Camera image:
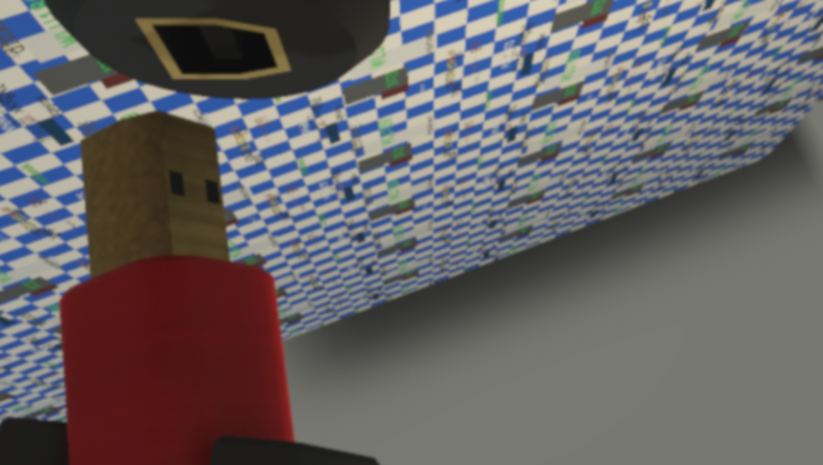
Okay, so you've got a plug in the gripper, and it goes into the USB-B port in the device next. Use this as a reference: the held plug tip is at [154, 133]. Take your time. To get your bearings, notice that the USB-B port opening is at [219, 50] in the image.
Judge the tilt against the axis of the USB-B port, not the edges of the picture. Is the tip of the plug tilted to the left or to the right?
The tip is tilted to the left.
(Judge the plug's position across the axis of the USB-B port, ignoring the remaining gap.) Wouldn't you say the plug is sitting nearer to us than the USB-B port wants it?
No
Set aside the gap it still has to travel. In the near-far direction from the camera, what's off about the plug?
It's too far from the camera.
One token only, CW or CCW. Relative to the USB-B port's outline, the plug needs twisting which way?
CW
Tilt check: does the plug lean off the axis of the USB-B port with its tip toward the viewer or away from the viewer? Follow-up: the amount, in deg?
Away, 3°
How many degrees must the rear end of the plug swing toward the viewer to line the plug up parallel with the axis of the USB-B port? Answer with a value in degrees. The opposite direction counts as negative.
-3
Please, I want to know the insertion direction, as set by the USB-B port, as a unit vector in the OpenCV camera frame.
[0.00, -0.96, 0.28]
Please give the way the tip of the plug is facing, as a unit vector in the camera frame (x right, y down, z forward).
[-0.17, -0.94, 0.28]
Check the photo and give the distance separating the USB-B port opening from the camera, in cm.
8.4 cm
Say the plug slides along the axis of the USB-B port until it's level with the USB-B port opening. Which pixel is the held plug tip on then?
[160, 65]
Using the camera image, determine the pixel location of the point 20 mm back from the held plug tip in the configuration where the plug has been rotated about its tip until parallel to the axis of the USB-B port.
[131, 394]
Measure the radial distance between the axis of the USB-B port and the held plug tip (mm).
6.0 mm
